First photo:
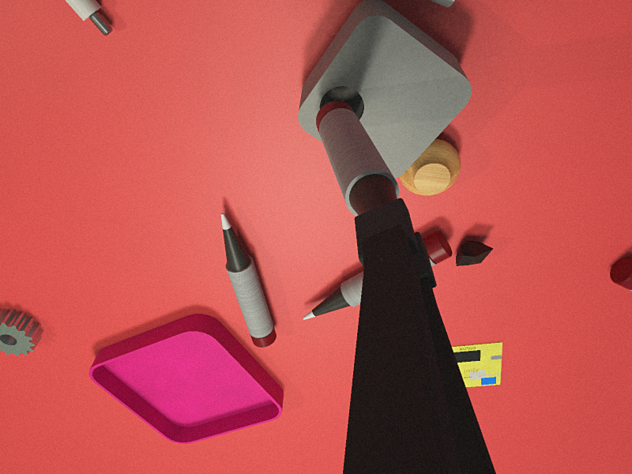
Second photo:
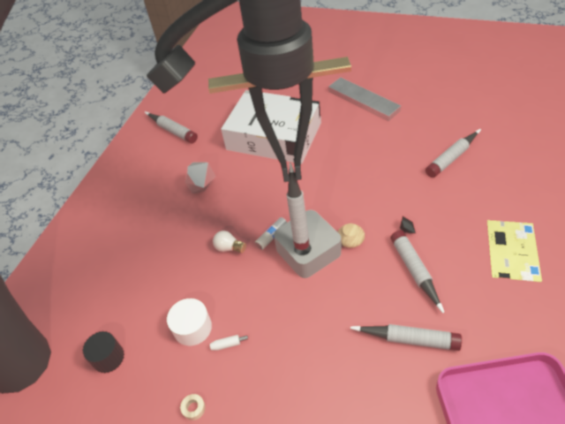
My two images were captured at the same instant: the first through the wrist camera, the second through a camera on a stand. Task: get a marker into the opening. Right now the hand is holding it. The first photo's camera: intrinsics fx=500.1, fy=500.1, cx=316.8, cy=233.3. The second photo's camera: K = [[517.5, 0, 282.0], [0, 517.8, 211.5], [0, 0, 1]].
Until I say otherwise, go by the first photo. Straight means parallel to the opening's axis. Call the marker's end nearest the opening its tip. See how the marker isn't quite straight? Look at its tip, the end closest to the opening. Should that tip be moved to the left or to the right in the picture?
Right

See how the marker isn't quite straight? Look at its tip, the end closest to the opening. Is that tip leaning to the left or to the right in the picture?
Left

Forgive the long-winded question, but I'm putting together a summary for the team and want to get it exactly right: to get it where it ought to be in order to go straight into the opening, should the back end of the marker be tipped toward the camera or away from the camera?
Away

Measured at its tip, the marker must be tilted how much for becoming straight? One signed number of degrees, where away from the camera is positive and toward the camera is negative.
-5.4°

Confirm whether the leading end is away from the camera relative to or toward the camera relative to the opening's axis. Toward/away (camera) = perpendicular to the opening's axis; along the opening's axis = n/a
Away

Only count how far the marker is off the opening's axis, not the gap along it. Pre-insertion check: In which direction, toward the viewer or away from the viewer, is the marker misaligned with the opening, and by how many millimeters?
Away from the viewer, 1.0 mm

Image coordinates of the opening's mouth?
(341, 107)

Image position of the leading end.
(335, 119)

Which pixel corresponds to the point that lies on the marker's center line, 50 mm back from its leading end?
(356, 163)

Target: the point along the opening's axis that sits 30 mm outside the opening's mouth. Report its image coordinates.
(342, 135)

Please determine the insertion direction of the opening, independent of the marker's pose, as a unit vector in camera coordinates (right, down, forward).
[0.04, -0.61, 0.79]

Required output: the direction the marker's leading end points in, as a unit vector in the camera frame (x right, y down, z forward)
[-0.13, -0.53, 0.84]

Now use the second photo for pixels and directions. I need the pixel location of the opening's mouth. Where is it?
(302, 248)

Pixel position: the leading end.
(301, 245)

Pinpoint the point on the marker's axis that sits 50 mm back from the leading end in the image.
(297, 212)

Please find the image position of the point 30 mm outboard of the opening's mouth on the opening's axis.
(300, 233)

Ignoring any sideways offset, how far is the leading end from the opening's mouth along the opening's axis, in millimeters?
11.4 mm

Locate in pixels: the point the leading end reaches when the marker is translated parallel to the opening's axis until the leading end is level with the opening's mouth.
(302, 250)

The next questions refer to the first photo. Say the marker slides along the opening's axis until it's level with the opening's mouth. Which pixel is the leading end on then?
(335, 109)
